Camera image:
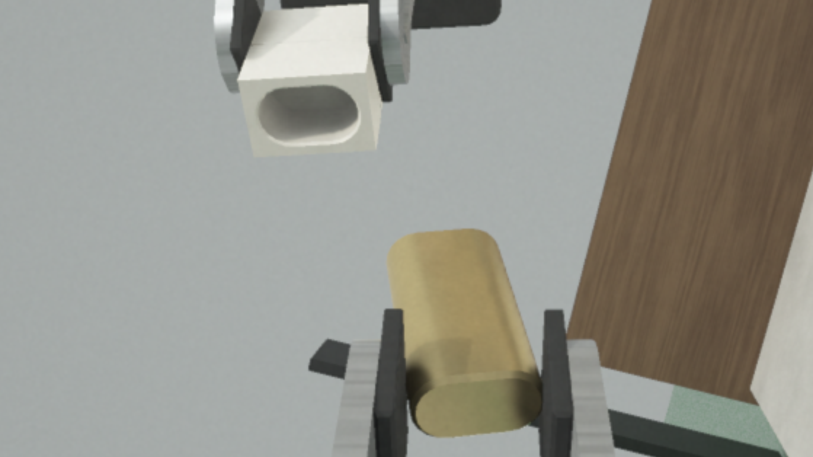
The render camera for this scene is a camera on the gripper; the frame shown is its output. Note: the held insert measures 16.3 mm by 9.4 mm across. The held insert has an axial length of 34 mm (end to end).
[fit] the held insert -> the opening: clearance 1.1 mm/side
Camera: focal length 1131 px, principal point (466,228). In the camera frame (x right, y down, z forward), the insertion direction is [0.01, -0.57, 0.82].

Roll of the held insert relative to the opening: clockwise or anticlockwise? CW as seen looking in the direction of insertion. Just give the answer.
clockwise
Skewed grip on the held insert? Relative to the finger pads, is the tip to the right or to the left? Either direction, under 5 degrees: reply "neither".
left
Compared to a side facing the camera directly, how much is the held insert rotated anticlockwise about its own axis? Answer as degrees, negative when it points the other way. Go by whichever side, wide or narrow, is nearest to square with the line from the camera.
-10
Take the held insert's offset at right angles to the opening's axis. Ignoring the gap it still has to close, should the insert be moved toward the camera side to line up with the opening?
No
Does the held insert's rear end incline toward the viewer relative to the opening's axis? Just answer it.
yes
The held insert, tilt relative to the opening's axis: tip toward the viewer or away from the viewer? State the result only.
away
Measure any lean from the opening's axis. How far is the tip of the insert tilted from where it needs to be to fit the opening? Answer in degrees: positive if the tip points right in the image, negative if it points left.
-8°
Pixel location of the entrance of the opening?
(308,116)
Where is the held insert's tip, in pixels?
(442,256)
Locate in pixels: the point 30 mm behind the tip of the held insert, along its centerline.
(473,386)
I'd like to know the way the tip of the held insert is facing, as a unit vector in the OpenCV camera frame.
[-0.14, -0.50, 0.85]
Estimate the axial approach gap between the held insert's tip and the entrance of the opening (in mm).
52 mm
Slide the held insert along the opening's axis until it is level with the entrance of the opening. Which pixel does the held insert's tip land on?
(449,86)
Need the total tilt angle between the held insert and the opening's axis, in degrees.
10 degrees
